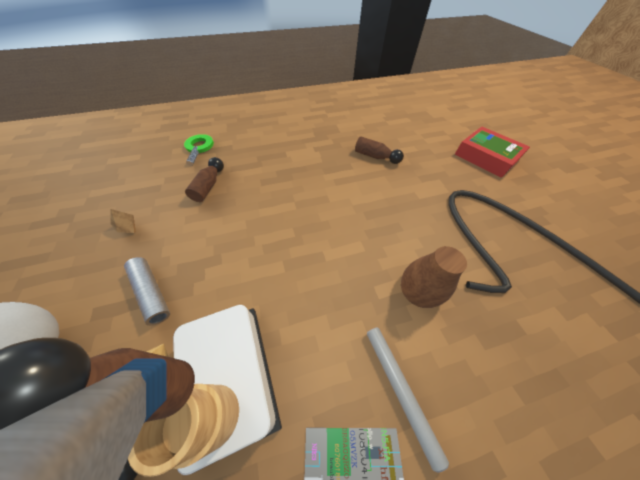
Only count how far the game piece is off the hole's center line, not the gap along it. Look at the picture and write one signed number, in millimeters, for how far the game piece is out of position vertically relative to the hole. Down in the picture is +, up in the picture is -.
-12.5 mm
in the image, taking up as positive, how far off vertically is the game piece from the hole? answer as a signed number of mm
+12.5 mm
